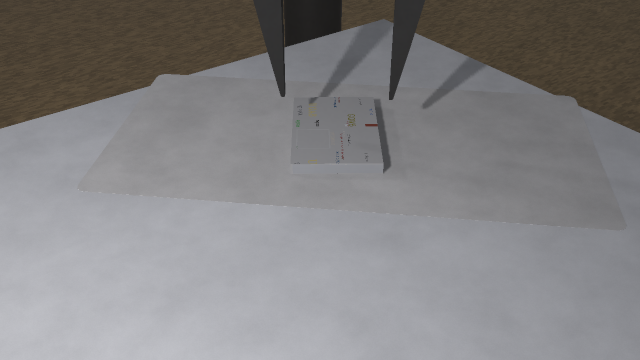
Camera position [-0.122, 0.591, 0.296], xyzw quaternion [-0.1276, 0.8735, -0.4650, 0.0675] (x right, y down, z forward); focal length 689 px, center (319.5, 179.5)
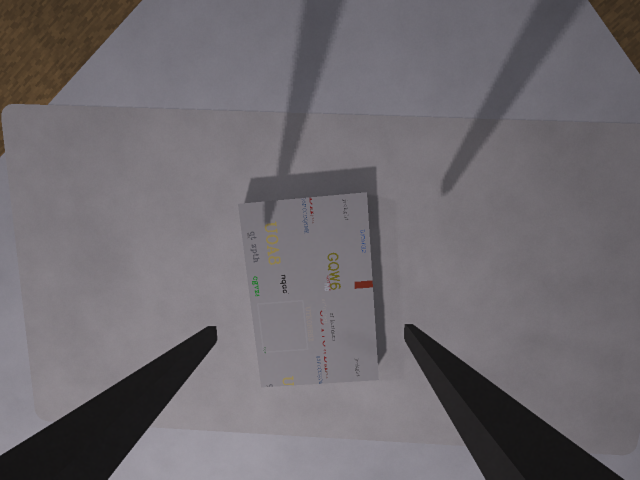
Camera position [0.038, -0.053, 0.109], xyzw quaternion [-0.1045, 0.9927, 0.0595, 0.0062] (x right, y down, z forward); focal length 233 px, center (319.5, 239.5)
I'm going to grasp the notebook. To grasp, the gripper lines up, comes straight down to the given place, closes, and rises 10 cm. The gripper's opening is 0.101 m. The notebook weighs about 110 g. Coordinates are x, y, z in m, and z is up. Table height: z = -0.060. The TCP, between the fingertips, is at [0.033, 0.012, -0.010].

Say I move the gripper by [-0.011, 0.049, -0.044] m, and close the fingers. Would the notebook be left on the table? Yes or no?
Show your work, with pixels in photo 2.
Open fingertips: [248, 365] and [382, 365]
Their height above the table: 0.006 m
Way in: clear.
The fingers overlap it by 0.006 m from their tips.
Width at the pads: 0.086 m
Once gripped, the pads press on it head-on.
Weight: about 110 g
Center of mass: [311, 292], 0.057 m horizontally from the middle of where it's gripped
The pads can hold that.
Answer: No
